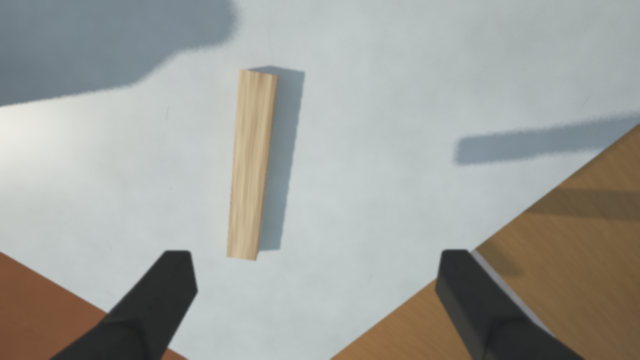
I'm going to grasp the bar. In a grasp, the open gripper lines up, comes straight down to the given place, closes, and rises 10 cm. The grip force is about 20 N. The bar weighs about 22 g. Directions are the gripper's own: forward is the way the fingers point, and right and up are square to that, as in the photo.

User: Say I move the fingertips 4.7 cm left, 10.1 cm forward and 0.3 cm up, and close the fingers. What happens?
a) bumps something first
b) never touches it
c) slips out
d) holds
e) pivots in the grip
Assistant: d

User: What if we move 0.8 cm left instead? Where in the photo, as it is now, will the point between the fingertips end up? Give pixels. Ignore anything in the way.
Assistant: [295, 271]

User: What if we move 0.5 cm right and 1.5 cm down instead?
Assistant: [330, 305]

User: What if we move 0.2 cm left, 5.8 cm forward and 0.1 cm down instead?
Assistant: [312, 205]

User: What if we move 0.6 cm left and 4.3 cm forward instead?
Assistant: [305, 215]

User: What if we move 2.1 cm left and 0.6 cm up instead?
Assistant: [255, 258]

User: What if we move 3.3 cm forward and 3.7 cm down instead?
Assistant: [316, 288]

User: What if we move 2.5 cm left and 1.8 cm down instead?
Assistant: [249, 311]
